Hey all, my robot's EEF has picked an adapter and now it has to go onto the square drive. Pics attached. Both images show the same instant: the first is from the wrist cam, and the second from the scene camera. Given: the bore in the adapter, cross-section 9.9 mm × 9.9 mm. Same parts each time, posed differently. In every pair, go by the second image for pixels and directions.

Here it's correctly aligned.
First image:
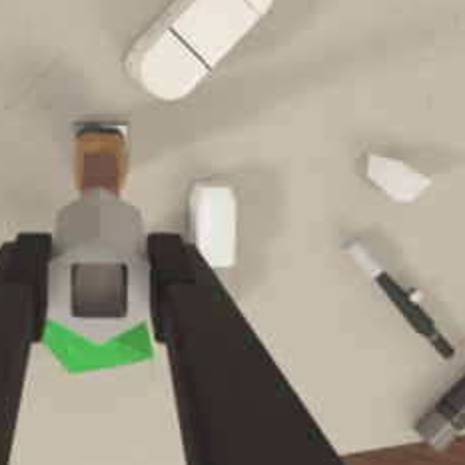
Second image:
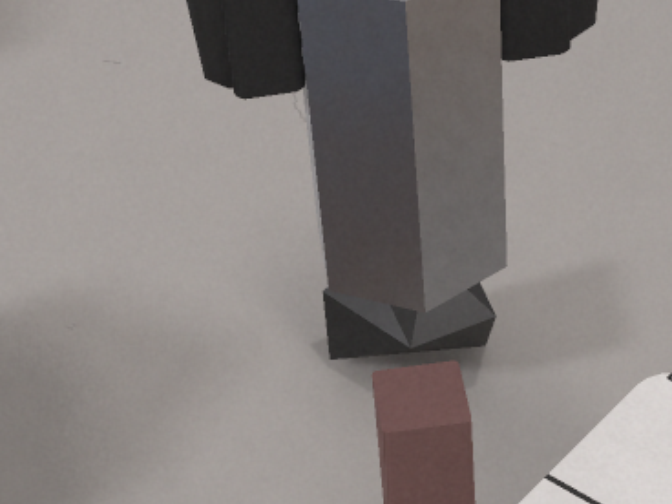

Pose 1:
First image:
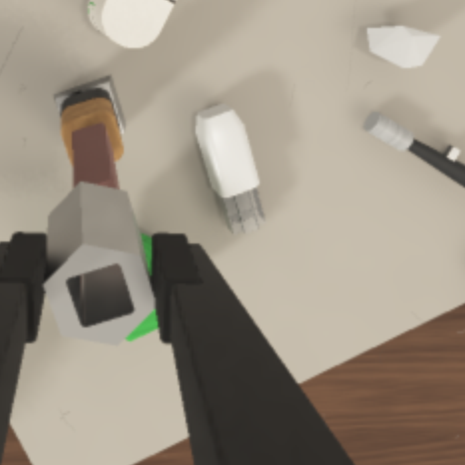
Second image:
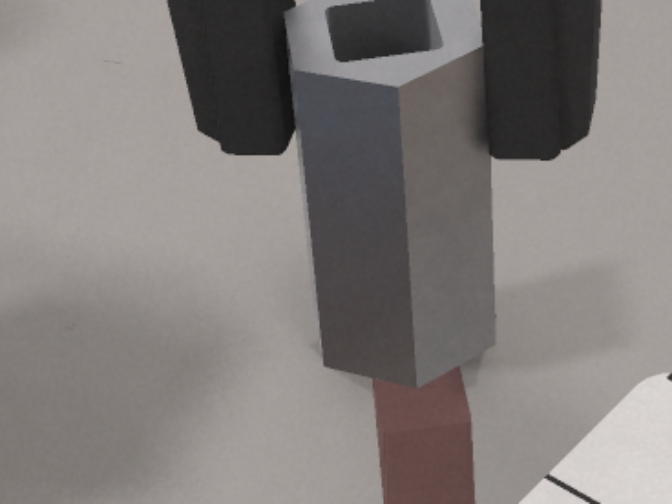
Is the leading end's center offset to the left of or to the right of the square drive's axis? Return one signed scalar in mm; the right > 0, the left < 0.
-1.3
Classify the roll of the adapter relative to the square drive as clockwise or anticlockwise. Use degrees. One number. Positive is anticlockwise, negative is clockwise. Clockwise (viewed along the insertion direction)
0
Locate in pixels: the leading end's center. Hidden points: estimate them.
(402, 326)
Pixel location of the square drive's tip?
(420, 396)
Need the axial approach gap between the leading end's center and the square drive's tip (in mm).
10.5 mm

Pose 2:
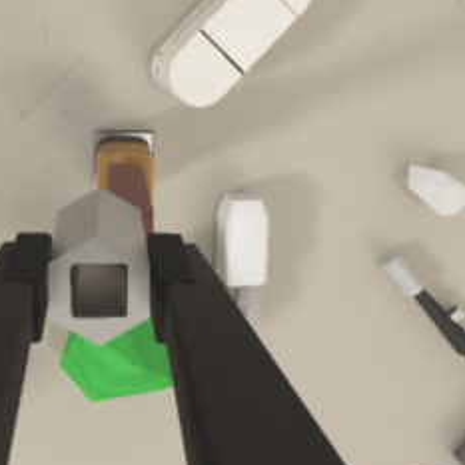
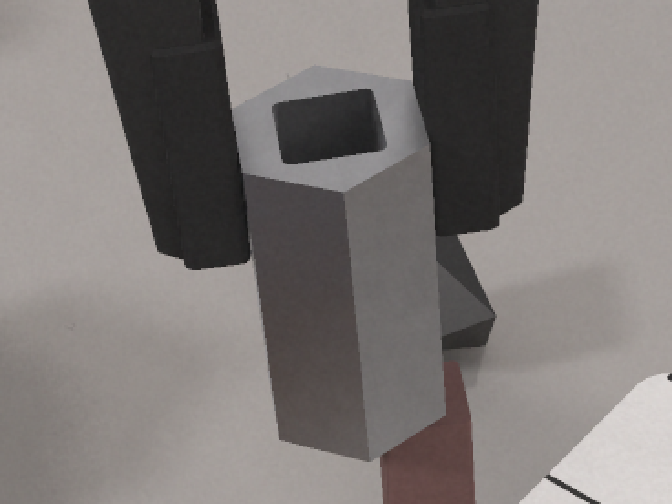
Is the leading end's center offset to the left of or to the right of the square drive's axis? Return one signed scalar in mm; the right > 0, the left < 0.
-6.9
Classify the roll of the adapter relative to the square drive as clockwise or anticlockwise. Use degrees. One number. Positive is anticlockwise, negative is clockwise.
2
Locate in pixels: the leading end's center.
(355, 396)
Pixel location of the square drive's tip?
(420, 396)
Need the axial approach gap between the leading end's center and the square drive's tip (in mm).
1.7 mm

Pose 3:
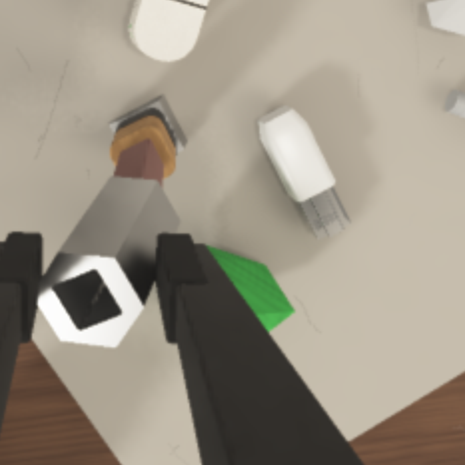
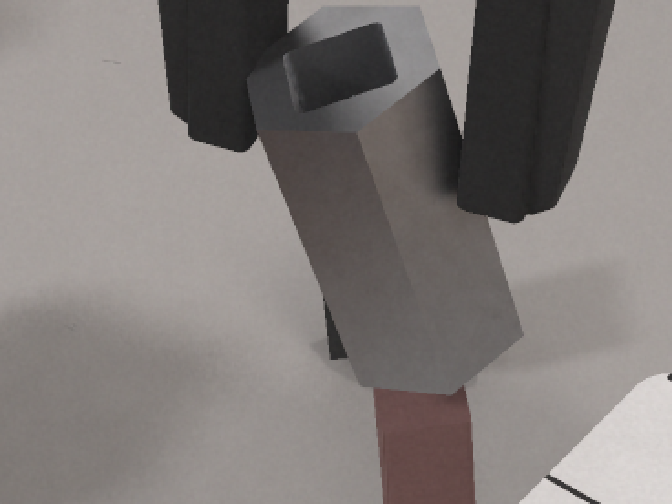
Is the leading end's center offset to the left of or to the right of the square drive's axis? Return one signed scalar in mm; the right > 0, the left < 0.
1.7
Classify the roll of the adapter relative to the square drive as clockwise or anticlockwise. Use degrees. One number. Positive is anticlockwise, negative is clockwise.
2
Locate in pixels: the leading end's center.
(432, 329)
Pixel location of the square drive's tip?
(420, 396)
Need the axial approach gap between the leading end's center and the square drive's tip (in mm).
8.2 mm
